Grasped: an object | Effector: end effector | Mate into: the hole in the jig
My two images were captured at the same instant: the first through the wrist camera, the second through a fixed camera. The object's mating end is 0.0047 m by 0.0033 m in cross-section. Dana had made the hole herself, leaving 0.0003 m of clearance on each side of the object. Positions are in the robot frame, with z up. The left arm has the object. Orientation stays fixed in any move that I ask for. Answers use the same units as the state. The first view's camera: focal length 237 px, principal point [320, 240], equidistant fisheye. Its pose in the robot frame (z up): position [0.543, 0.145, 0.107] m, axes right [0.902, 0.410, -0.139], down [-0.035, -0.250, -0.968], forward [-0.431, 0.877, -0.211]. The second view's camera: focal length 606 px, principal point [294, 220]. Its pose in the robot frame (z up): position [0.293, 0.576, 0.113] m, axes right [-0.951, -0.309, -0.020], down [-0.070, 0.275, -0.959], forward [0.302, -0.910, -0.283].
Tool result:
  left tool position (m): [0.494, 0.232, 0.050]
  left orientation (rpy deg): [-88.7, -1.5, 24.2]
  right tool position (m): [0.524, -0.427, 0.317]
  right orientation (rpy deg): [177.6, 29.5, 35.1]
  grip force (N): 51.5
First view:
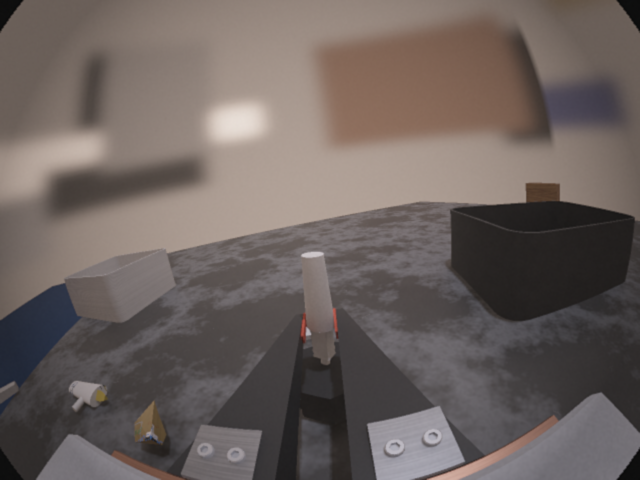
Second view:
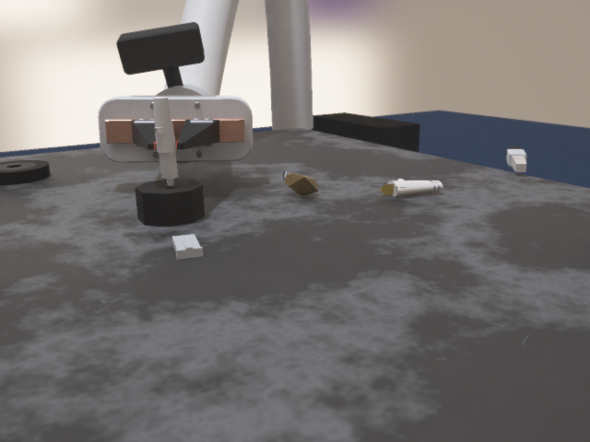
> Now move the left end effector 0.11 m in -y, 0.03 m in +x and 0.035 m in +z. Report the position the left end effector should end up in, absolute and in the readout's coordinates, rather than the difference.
[0.524, 0.122, 0.085]
